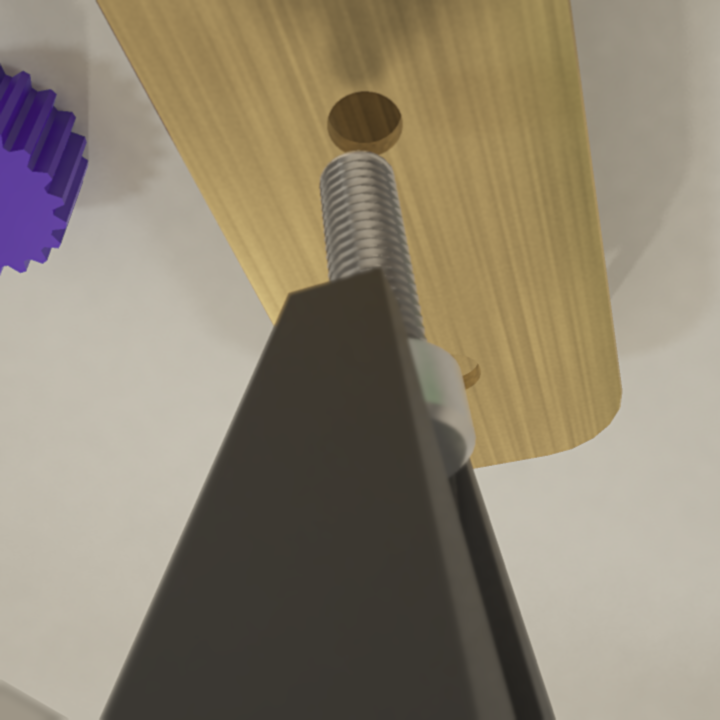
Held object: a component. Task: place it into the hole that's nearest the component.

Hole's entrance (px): x=364, y=125
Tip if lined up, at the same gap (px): x=365, y=190
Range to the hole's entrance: 12.7 cm
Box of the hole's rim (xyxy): [326, 91, 402, 157]
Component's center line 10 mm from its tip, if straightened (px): x=356, y=230
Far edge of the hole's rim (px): x=365, y=157
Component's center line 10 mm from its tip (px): x=364, y=231
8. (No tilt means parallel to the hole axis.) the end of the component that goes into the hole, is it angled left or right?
left
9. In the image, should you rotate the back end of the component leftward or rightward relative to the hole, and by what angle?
Leftward, 5.1°
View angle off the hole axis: 32.5°
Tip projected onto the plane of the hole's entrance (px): x=356, y=116
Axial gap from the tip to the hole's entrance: 0.0151 m
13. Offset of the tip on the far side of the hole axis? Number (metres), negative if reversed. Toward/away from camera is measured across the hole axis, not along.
-0.0015
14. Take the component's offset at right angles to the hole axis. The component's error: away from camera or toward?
Toward the camera.
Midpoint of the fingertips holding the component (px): x=383, y=364
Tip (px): x=356, y=180
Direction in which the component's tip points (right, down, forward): [-0.09, -0.75, 0.65]
